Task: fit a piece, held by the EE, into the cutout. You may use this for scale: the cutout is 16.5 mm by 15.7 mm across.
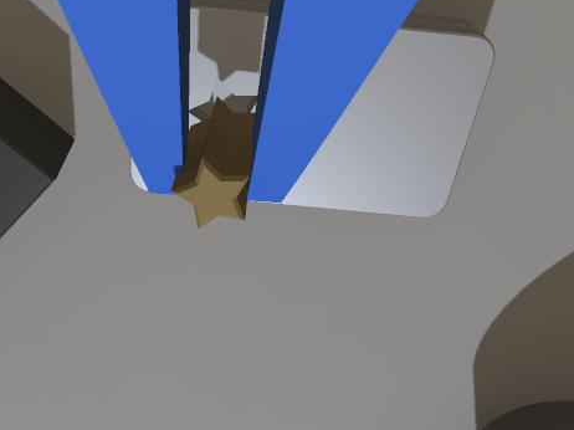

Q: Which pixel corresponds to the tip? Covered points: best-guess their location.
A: (225, 128)

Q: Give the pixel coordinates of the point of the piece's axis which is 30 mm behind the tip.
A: (213, 195)

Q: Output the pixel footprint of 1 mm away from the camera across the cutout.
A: 4.3

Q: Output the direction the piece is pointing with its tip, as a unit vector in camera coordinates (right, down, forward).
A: [0.08, -0.57, 0.82]

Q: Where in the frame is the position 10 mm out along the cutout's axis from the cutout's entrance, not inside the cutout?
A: (224, 133)

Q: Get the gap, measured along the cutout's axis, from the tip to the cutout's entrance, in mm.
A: 10 mm

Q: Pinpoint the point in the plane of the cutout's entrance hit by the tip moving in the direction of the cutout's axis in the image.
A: (226, 109)

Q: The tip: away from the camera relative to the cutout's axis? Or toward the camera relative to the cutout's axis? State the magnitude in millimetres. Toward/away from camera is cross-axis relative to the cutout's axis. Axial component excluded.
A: toward, 1 mm

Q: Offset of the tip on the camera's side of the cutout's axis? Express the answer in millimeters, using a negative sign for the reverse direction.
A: 1

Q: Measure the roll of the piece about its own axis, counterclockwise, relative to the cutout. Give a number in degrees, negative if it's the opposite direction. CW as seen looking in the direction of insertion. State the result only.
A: 1.2
